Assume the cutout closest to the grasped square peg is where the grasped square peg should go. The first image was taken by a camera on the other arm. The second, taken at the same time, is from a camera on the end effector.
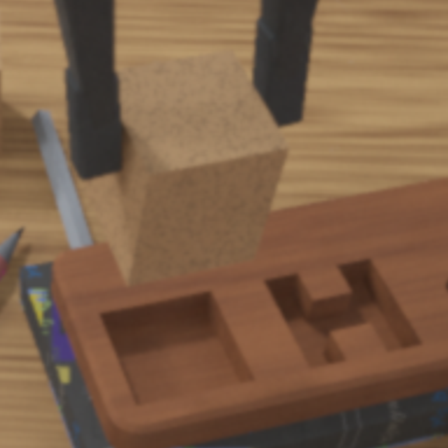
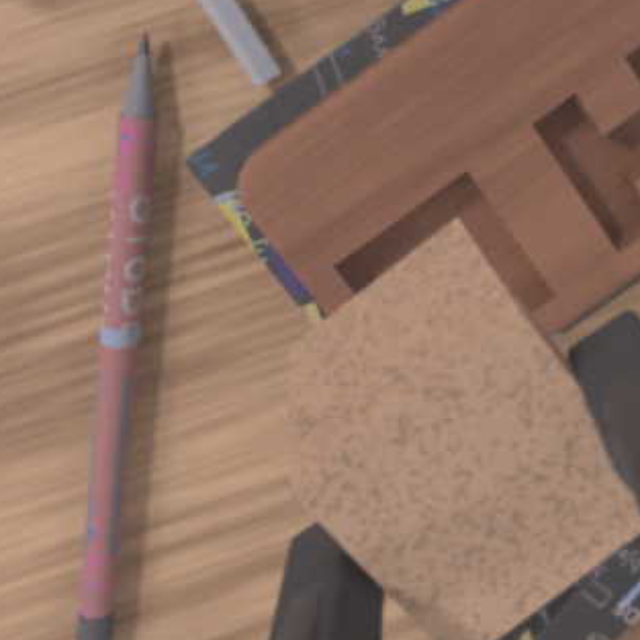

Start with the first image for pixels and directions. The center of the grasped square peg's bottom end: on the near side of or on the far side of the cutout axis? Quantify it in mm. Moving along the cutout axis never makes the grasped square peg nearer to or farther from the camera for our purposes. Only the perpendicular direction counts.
far side, 2.9 mm
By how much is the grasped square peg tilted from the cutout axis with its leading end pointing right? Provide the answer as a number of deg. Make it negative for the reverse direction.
-3
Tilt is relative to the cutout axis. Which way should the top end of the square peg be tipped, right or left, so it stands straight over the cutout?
It should be tipped left.
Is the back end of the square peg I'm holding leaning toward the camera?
Yes.
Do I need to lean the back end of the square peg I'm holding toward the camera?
No.
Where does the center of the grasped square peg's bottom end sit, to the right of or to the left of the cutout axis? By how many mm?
left, 6.8 mm
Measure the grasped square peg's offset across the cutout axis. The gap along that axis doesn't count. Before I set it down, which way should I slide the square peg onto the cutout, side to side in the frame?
Right
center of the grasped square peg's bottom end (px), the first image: (167, 223)
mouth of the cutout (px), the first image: (175, 346)
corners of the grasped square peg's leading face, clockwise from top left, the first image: (84, 188), (204, 165), (254, 259), (127, 286)
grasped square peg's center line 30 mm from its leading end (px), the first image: (187, 131)
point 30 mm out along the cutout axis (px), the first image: (188, 268)
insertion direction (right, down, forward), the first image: [0.00, 0.61, 0.79]
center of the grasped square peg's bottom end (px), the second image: (435, 357)
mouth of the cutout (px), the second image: (446, 281)
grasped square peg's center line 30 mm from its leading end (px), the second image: (477, 468)
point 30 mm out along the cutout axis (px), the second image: (469, 339)
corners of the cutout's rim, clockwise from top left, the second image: (333, 266), (467, 170), (556, 296), (427, 387)
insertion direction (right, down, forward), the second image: [-0.10, -0.20, 0.97]
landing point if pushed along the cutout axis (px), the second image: (411, 273)
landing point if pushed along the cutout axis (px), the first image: (151, 333)
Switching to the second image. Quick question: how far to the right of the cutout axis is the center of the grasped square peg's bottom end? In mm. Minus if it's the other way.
-6.2
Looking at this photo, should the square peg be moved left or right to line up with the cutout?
It should be moved right.
